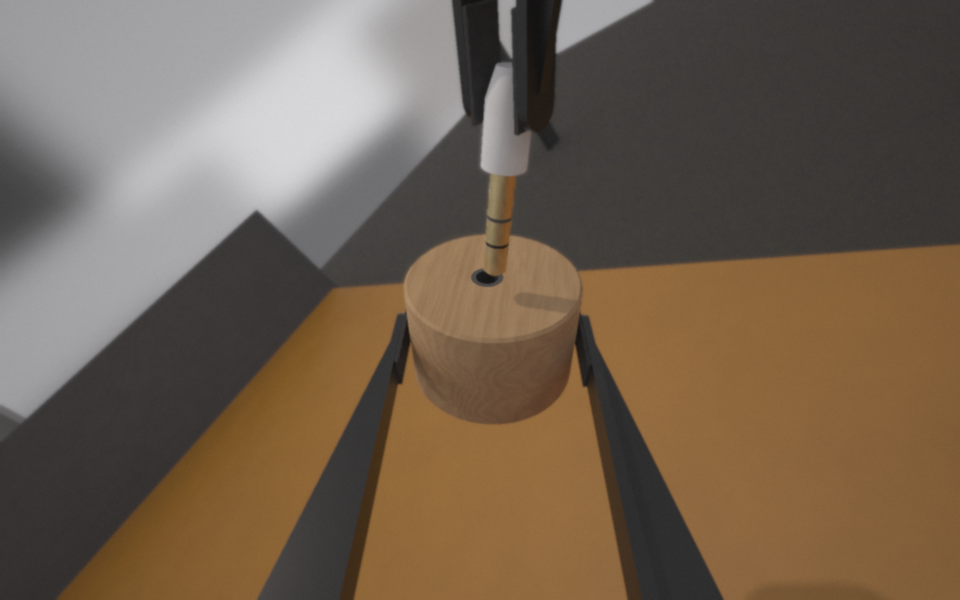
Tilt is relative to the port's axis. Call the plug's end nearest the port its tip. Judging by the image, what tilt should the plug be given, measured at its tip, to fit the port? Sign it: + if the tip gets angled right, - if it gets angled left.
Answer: 4°
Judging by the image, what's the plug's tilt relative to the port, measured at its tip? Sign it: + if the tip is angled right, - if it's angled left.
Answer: -4°
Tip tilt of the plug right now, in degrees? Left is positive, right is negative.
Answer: +4°
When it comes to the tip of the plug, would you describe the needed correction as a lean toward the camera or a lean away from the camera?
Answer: Away
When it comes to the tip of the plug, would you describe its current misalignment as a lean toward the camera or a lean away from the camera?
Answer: Toward
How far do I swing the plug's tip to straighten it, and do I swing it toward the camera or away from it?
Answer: 3°, away from the camera
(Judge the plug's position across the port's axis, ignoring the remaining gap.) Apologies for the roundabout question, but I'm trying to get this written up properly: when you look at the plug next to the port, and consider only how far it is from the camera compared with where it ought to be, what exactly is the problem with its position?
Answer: It's too close to the camera
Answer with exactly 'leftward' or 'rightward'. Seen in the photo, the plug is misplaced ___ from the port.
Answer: rightward
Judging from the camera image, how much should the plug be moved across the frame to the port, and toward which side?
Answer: 2.1 mm toward the left
